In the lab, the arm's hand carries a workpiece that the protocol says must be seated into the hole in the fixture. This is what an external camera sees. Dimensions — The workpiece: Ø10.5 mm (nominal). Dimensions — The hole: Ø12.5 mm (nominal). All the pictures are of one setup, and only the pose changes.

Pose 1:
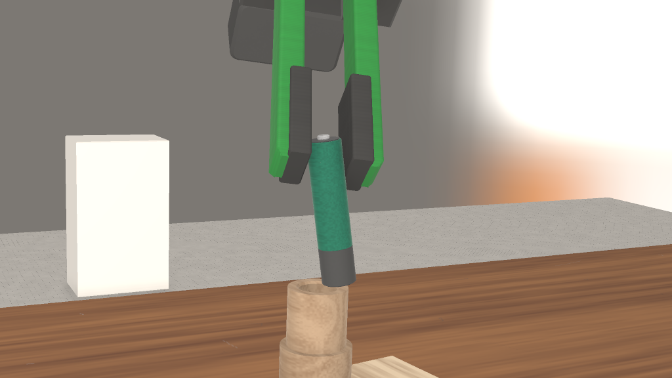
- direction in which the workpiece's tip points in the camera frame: [0.11, 0.98, 0.19]

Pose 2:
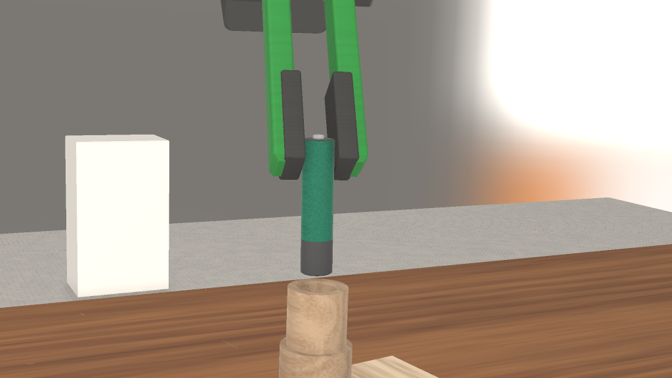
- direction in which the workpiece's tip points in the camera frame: [-0.02, 0.99, 0.16]

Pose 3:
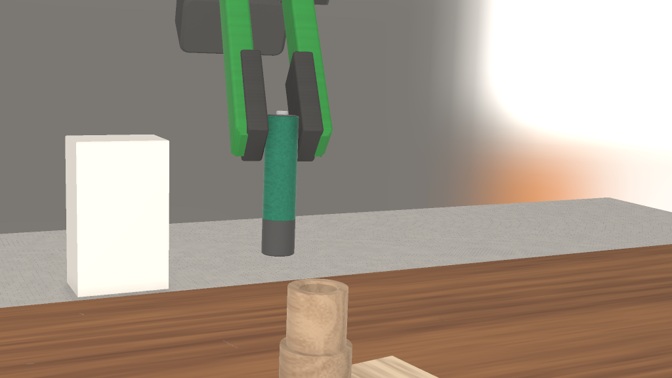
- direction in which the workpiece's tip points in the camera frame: [-0.04, 0.99, 0.11]

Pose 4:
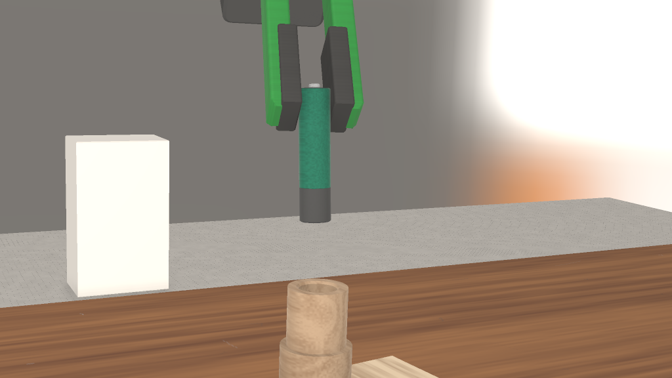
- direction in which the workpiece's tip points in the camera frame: [0.01, 1.00, 0.10]

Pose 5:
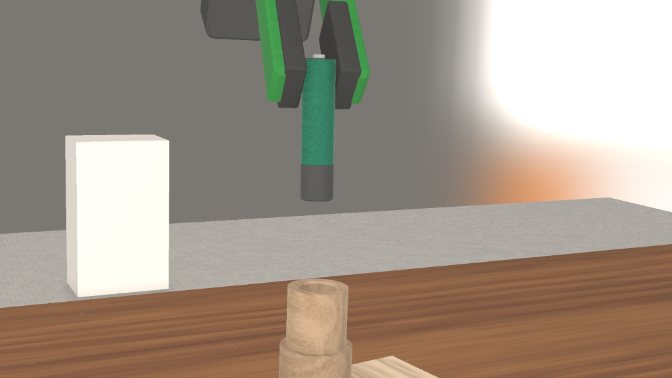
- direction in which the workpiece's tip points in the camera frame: [-0.02, 0.99, 0.13]

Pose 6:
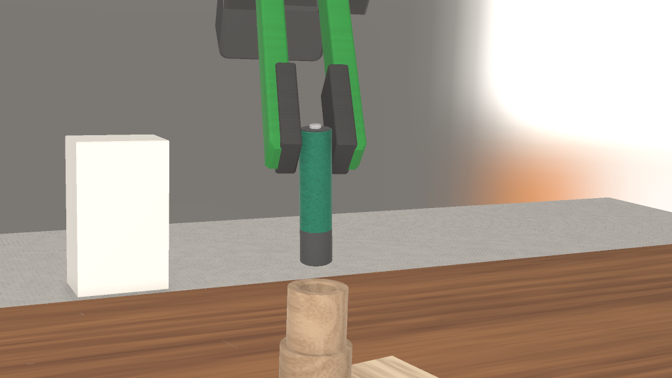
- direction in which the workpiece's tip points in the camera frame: [0.00, 0.96, 0.26]

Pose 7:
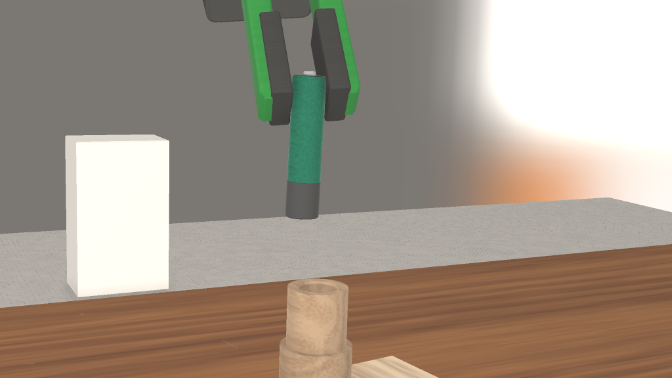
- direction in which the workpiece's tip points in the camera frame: [-0.06, 0.99, 0.14]

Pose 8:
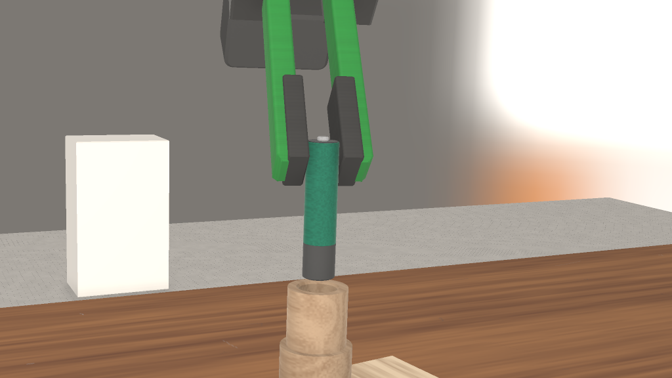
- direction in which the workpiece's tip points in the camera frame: [-0.04, 0.99, 0.16]
